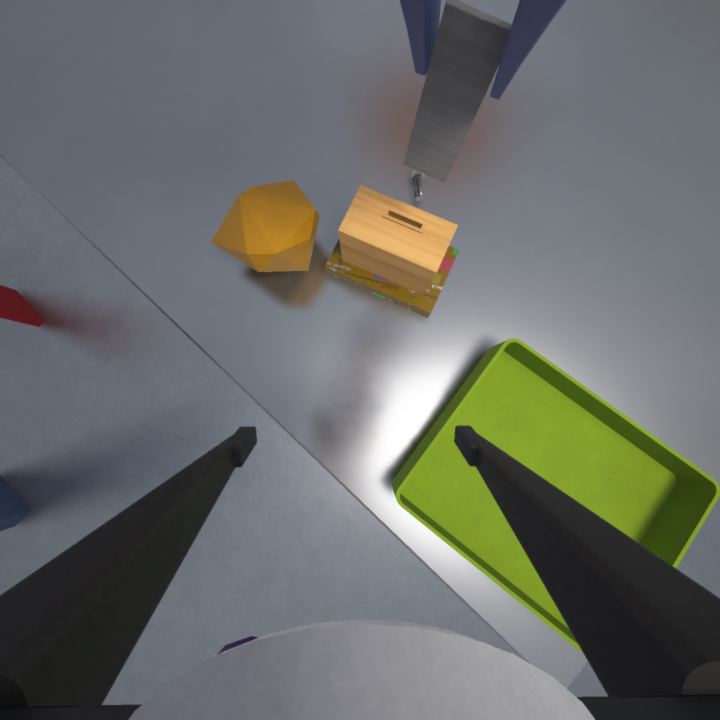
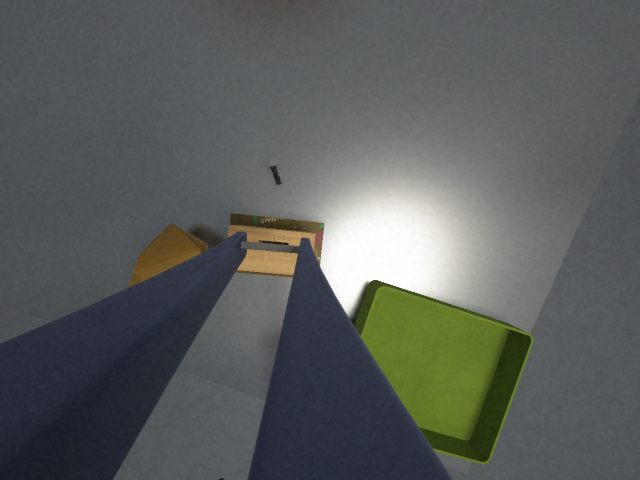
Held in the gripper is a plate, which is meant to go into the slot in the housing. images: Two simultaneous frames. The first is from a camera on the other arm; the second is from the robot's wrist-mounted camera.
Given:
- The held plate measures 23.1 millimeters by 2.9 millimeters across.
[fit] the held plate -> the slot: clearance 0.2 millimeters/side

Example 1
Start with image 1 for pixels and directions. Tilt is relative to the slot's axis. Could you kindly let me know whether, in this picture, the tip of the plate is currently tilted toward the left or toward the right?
The tip is tilted toward the left.
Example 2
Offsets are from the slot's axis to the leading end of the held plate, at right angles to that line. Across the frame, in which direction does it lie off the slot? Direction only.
right
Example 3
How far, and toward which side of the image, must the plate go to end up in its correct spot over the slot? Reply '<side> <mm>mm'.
left 5mm
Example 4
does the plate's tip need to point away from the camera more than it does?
yes
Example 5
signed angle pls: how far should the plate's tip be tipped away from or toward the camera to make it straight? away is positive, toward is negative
+3.4°
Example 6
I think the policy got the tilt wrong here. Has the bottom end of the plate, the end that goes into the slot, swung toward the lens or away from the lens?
toward
